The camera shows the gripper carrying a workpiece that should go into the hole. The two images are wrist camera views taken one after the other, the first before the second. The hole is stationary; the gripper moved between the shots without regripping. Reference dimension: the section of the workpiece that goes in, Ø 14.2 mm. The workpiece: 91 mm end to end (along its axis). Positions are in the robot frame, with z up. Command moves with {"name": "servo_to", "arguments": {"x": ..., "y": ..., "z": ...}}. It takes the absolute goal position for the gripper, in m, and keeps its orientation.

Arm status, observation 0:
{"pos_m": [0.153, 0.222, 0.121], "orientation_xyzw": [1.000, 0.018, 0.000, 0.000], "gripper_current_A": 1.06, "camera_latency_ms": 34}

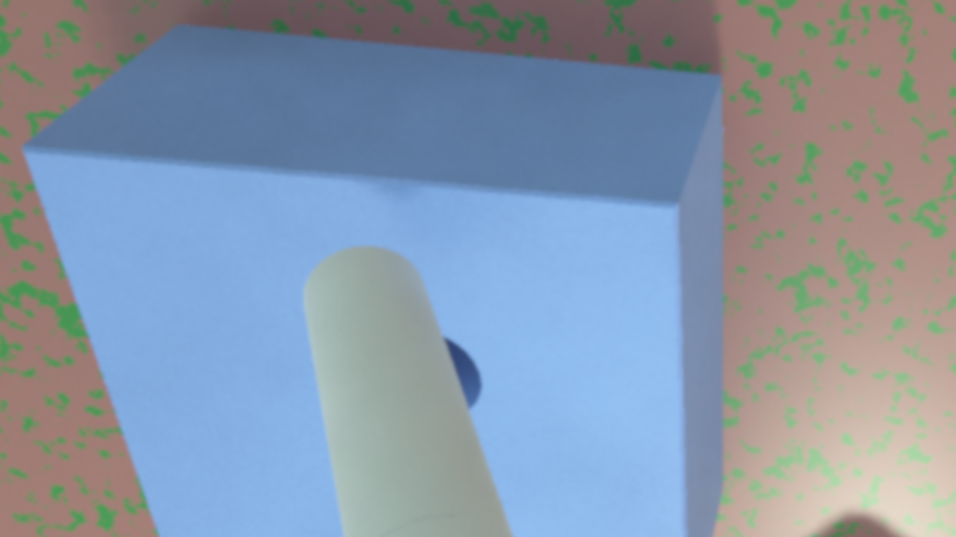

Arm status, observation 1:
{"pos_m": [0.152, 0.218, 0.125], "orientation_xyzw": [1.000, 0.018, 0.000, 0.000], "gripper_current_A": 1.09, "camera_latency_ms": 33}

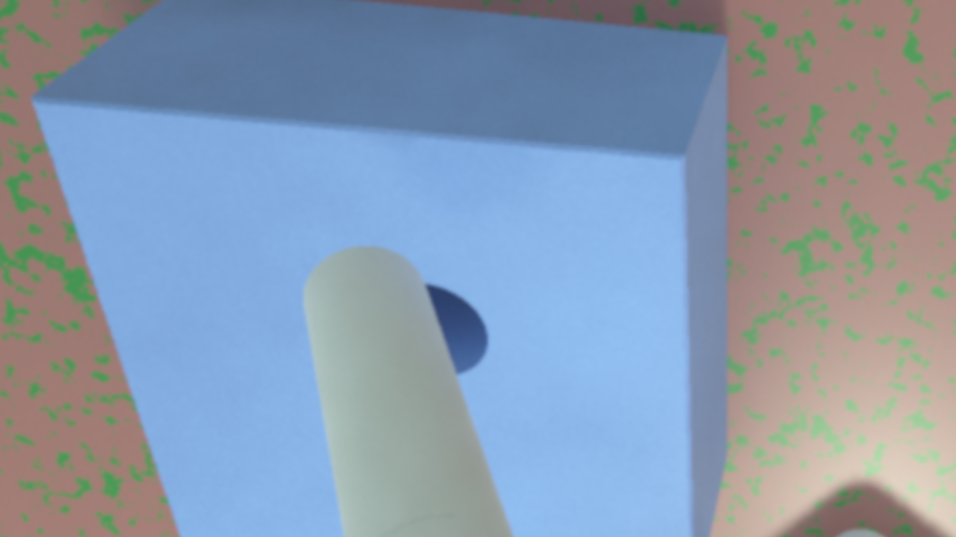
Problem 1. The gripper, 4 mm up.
{"name": "servo_to", "arguments": {"x": 0.152, "y": 0.218, "z": 0.129}}

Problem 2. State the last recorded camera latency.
33 ms

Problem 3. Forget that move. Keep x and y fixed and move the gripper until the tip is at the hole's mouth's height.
{"name": "servo_to", "arguments": {"x": 0.152, "y": 0.218, "z": 0.110}}

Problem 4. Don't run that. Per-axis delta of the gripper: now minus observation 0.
[-0.001, -0.004, 0.004]
